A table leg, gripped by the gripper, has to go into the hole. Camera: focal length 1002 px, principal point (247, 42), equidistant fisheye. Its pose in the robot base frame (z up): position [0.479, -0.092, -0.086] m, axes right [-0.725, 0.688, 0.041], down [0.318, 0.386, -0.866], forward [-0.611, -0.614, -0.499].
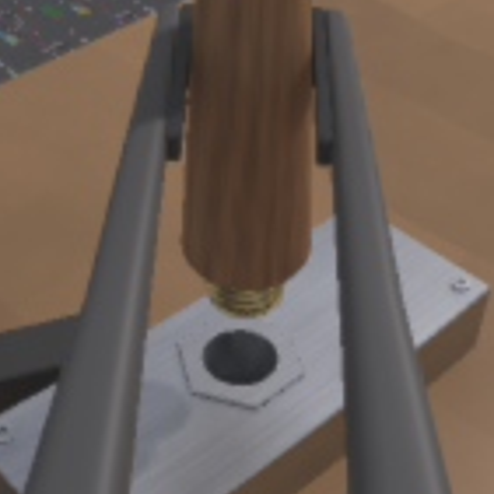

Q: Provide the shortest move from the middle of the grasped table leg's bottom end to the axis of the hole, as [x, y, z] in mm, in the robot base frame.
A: [-1.3, -1.5, 0.0]
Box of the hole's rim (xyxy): [202, 330, 278, 385]
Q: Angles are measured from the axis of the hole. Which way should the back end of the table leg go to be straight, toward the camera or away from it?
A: Away from the camera, by 7°.
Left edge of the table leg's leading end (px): (208, 288)
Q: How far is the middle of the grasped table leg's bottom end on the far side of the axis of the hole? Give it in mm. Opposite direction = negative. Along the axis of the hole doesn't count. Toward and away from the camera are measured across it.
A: -2.0
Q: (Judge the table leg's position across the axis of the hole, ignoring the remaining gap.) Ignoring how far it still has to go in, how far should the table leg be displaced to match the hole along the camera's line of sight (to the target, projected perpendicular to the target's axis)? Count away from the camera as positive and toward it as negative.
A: +2.0 mm
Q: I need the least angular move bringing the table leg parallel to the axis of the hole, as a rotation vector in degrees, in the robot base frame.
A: [4, -6, 0]
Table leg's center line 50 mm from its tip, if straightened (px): (256, 77)
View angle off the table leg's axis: 39 degrees
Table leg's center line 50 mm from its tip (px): (250, 98)
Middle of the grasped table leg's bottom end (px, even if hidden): (244, 289)
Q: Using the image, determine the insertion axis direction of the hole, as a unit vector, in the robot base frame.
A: [0.00, 0.00, -1.00]
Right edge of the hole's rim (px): (278, 359)
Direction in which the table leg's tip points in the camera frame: [-0.02, 0.80, 0.60]
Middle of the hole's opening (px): (240, 357)
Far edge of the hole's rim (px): (241, 330)
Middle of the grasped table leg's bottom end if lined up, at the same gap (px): (244, 283)
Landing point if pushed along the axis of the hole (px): (240, 364)
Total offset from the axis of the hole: 2.0 mm
